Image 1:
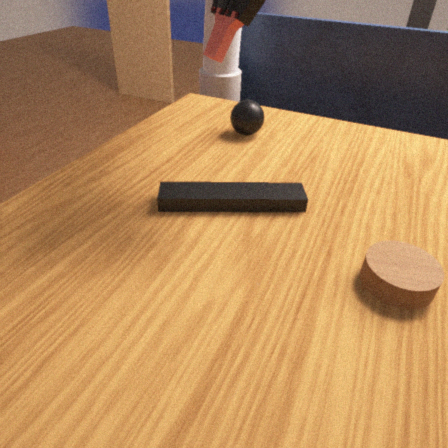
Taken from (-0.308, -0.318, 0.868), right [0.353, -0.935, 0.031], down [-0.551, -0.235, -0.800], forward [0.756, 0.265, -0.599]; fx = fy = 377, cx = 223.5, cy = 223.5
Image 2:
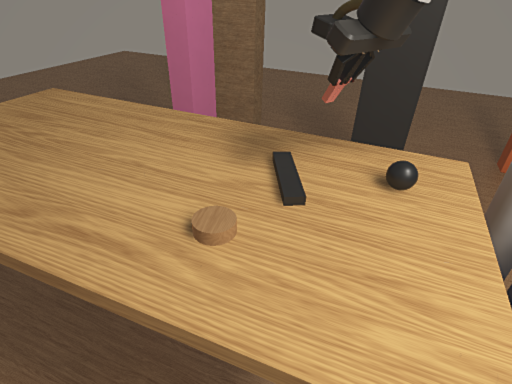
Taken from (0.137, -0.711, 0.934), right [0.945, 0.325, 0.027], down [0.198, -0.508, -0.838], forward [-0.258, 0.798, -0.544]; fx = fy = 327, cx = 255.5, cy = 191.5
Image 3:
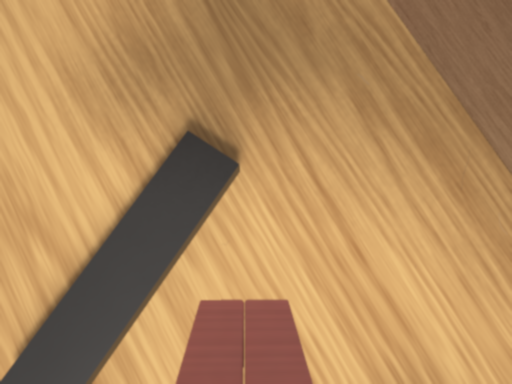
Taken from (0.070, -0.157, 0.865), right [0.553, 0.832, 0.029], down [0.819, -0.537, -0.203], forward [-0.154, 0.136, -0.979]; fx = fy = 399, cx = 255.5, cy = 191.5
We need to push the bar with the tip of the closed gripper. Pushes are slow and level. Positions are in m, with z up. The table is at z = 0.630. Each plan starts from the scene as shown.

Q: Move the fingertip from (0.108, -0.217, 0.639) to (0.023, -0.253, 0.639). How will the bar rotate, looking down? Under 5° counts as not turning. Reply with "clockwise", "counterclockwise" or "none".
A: clockwise

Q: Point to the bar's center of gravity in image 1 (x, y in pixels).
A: (232, 196)

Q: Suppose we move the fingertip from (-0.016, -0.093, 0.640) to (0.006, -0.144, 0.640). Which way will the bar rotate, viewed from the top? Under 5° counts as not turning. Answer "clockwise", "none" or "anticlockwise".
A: none

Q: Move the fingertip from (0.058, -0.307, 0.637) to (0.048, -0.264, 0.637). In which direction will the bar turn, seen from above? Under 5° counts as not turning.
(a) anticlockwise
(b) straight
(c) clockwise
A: b

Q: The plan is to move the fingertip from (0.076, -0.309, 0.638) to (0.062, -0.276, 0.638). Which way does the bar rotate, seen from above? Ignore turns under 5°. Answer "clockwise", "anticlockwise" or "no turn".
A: no turn
